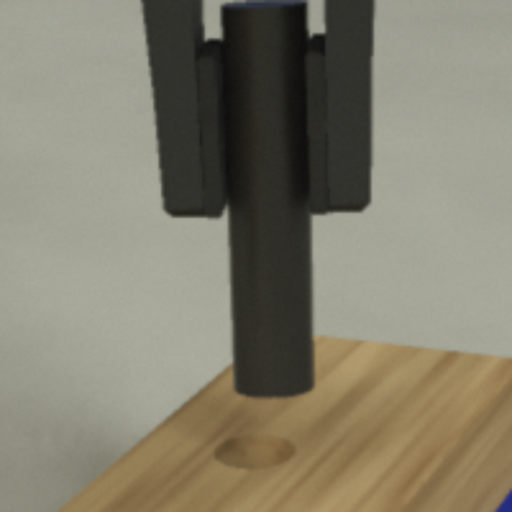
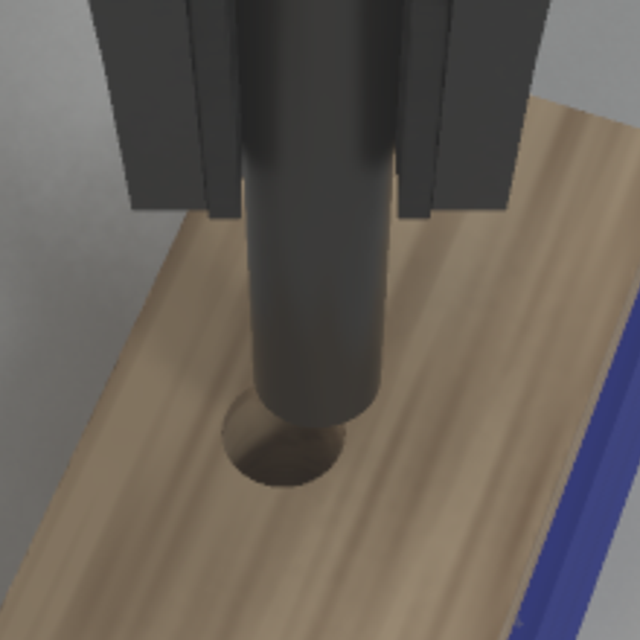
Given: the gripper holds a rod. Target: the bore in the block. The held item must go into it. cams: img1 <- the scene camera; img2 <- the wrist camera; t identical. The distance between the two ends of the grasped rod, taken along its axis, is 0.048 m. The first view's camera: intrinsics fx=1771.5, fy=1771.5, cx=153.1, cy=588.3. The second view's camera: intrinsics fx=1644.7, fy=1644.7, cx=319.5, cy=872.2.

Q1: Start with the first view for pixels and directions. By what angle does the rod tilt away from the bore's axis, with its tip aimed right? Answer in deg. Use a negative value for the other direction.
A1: -1
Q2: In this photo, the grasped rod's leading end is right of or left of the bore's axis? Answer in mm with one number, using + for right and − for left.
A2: 3
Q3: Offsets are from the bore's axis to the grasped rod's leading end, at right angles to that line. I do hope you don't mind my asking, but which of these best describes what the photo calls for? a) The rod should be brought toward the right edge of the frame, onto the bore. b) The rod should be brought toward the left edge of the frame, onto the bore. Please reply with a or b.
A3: b
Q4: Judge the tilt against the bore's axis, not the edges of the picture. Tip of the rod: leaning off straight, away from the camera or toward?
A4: Toward
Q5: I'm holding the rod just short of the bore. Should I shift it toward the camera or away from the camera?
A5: I should shift it away from the camera.
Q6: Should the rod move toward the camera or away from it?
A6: away
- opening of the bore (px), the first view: [254, 451]
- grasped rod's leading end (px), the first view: [274, 386]
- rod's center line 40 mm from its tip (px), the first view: [266, 72]
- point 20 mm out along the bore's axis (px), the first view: [248, 310]
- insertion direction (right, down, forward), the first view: [0.07, 0.87, 0.48]
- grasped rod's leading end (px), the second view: [317, 375]
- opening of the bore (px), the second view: [283, 432]
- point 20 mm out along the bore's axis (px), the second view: [278, 293]
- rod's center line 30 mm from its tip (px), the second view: [319, 76]
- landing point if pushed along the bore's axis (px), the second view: [317, 436]
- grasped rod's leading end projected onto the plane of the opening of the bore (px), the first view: [276, 452]
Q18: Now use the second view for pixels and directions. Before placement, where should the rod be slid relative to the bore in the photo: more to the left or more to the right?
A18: It should be slid more to the left.
